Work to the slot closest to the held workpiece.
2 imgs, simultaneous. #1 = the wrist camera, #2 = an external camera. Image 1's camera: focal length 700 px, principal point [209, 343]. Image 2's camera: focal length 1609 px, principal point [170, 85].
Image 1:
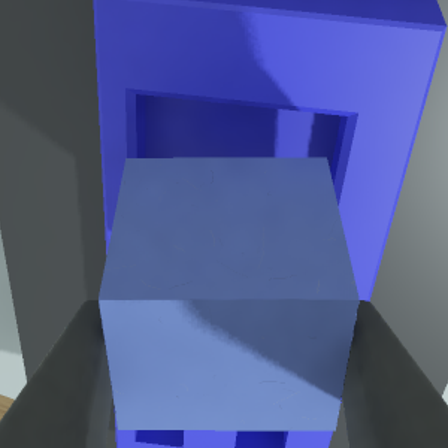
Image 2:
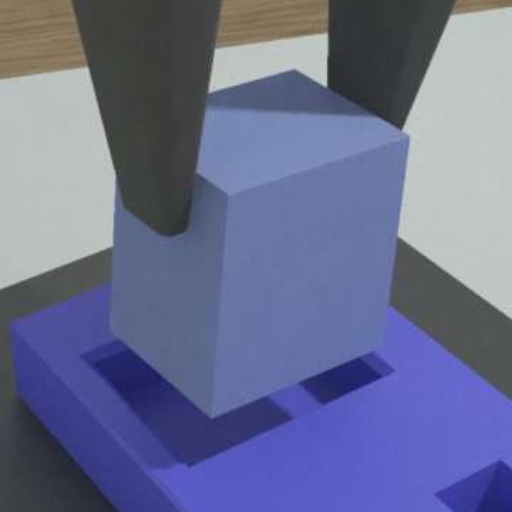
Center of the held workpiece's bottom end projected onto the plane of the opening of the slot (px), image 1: [229, 201]
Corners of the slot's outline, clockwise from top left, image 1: [134, 97], [348, 120], [319, 259], [136, 238]
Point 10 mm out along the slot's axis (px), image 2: [234, 325]
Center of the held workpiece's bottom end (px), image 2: [245, 338]
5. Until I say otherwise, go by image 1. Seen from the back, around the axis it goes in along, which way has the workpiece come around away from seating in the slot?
Counterclockwise
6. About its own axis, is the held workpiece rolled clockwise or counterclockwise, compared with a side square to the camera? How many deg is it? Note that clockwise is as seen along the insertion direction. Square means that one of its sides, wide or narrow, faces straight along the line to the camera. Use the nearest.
Clockwise, 1 deg
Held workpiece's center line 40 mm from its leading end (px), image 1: [227, 336]
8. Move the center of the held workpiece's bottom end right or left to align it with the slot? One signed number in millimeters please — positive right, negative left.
0
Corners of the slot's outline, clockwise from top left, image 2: [90, 356], [275, 280], [383, 369], [188, 459]
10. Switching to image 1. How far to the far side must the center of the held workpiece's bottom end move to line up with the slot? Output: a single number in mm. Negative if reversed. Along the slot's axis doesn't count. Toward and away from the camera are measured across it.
-5
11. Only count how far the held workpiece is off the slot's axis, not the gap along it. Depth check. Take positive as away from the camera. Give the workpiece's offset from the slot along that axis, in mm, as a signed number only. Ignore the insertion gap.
+5
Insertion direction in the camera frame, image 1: [0.11, -0.68, 0.73]
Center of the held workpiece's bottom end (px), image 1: [225, 223]
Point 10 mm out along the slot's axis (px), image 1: [229, 206]
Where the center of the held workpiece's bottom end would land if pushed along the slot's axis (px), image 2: [246, 376]
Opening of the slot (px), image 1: [233, 184]
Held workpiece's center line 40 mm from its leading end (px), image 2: [260, 169]
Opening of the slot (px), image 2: [235, 363]
